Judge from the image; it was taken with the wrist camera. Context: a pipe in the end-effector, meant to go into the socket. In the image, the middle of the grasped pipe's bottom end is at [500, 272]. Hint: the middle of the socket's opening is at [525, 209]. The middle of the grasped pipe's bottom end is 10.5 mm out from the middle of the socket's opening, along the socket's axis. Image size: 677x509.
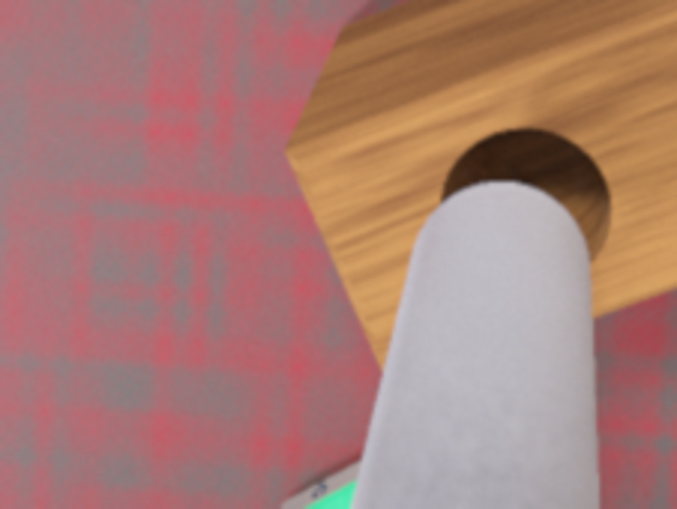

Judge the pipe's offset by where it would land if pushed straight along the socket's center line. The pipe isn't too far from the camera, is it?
Yes, it is.
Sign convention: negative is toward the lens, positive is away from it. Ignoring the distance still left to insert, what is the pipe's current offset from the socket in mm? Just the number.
1
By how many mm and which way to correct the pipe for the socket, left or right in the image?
2 mm right
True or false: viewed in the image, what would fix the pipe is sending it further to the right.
True
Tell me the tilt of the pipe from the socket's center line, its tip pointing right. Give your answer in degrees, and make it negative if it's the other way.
-1.1
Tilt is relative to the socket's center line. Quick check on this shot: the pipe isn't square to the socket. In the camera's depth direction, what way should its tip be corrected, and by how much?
Toward the camera, 7.3°
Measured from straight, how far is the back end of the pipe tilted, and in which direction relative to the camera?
7.3°, toward the camera
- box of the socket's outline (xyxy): [440, 127, 612, 290]
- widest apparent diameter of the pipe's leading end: 181 px
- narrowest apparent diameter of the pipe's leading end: 178 px
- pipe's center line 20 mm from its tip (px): [490, 369]
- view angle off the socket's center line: 28.3°
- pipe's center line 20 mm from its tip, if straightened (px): [482, 396]
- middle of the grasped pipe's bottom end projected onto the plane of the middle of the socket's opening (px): [507, 219]
